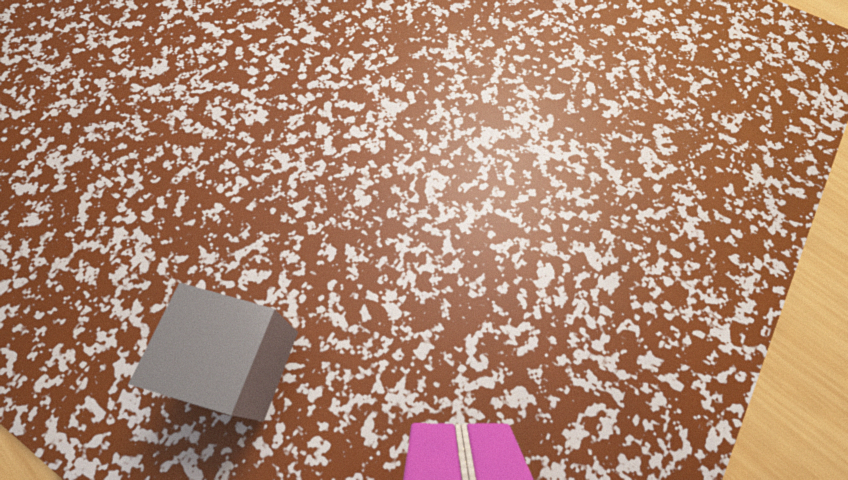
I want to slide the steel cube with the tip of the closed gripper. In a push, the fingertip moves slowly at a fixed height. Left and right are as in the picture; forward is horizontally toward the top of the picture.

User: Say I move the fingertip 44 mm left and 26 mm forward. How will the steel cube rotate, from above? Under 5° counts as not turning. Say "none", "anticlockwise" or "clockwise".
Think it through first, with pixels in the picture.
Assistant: The push goes from [459, 448] to [266, 325].
In the picture, it goes mostly left.
The center of mass is at [223, 354]. Projected to the push's height, it's at [215, 351].
The push's line passes above the center of mass.
Pushing left, above the center of mass, turns it counterclockwise.
Answer: anticlockwise
